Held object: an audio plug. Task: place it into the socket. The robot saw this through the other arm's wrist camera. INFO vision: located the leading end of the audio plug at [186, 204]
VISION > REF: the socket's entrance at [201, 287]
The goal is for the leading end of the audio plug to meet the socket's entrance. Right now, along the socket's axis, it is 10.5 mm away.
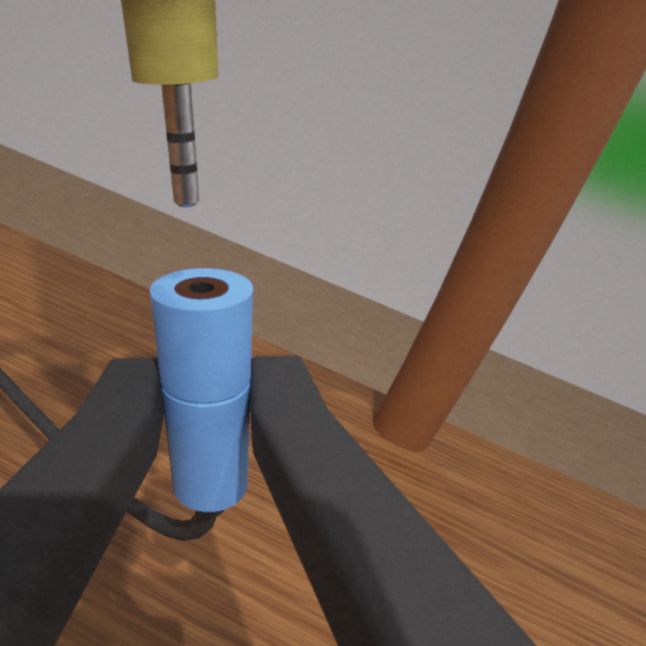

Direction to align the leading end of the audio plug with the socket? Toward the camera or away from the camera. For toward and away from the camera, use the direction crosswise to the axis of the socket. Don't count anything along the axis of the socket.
Toward
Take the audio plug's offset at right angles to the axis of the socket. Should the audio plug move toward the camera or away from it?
toward
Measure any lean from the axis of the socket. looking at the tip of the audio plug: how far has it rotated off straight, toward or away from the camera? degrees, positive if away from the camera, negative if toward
+3°
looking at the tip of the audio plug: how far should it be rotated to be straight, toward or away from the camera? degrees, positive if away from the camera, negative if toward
-3°
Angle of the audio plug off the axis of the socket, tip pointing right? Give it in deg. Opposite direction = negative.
+2
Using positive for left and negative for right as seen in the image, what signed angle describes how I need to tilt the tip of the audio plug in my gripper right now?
2°
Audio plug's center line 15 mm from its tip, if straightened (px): [179, 66]
